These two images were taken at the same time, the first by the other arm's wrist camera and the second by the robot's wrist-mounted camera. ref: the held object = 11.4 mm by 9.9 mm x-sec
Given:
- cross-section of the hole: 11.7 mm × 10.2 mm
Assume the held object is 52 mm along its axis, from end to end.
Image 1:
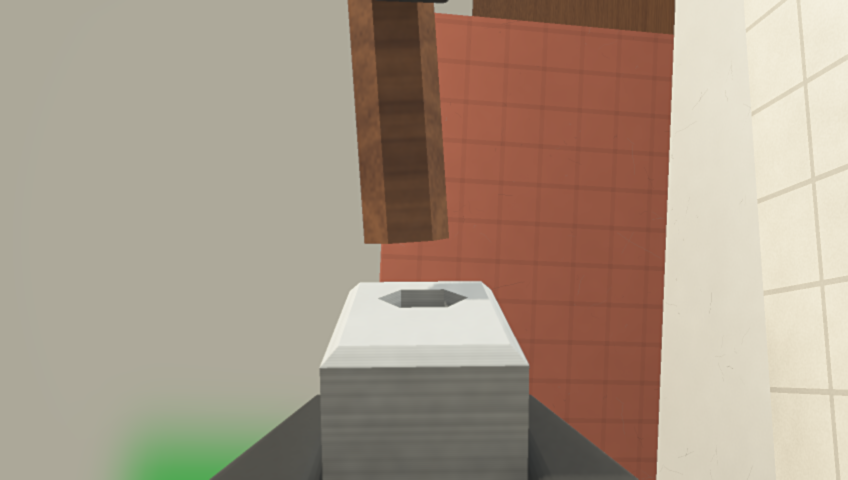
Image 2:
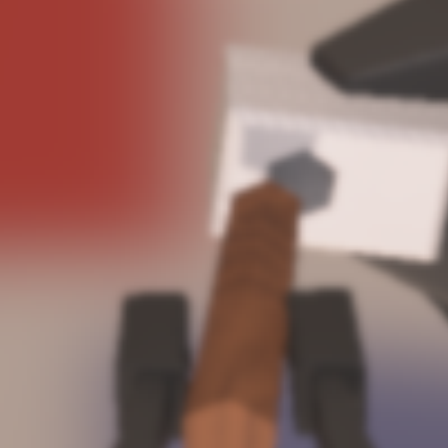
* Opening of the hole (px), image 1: (422, 298)
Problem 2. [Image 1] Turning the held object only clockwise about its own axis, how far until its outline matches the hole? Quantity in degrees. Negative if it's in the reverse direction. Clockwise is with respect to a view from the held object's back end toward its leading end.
6
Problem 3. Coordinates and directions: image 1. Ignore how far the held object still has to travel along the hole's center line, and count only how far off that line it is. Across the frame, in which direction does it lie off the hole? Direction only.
left
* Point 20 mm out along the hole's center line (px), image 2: (309, 249)
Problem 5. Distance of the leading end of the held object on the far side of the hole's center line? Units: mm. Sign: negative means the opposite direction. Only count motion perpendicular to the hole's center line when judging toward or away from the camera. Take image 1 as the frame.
5
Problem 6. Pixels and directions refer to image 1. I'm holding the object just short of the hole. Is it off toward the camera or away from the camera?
It's off away from the camera.
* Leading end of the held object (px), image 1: (407, 241)
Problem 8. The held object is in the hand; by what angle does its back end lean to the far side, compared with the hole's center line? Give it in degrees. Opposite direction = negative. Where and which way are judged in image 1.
6
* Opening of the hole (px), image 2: (300, 184)
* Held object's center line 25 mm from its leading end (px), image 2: (250, 309)
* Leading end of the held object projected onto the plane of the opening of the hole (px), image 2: (264, 193)
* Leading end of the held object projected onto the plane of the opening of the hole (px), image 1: (407, 289)
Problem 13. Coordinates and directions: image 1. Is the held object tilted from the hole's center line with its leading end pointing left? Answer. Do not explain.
No
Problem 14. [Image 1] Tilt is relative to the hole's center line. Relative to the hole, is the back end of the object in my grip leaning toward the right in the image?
No
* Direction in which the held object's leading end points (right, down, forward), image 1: [0.07, 1.00, 0.04]
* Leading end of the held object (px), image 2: (265, 213)
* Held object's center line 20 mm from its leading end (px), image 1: (397, 91)
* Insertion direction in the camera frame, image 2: [0.03, -0.38, 0.93]
